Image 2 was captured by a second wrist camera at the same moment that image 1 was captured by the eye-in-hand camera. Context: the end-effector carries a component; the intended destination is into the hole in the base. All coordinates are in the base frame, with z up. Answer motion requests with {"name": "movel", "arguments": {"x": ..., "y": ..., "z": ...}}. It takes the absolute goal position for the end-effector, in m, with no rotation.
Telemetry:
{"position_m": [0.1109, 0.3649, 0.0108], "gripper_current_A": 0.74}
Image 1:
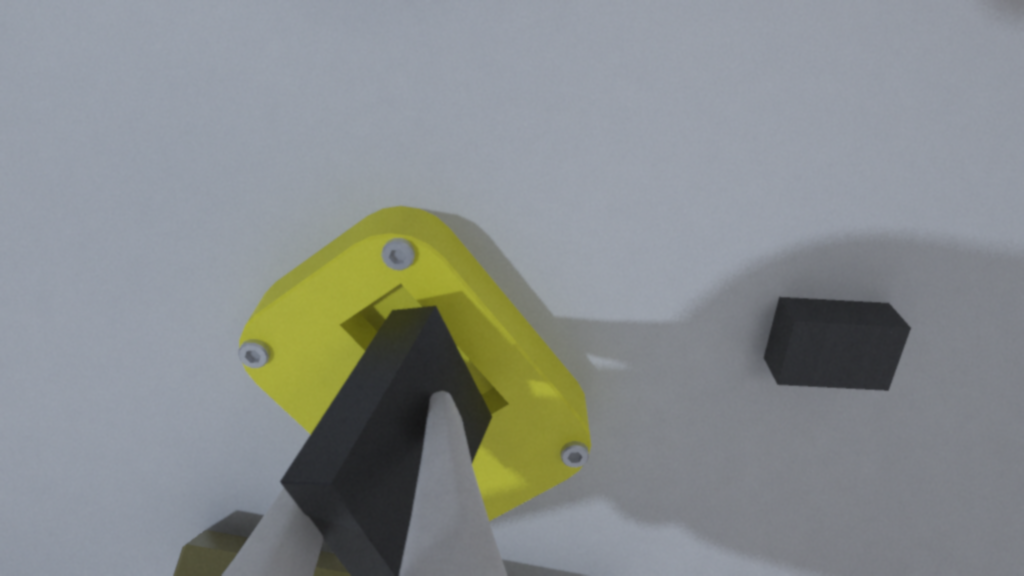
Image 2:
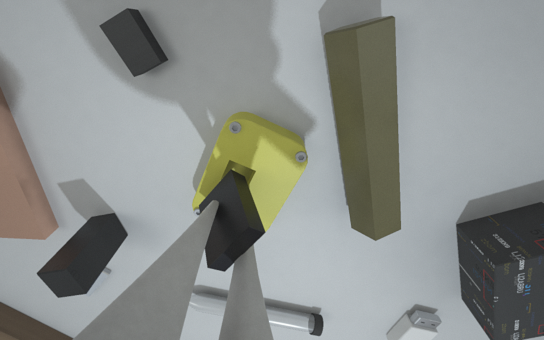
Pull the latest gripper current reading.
0.74 A
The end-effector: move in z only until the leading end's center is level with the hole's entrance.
{"name": "movel", "arguments": {"x": 0.1109, "y": 0.3649, "z": 0.0071}}
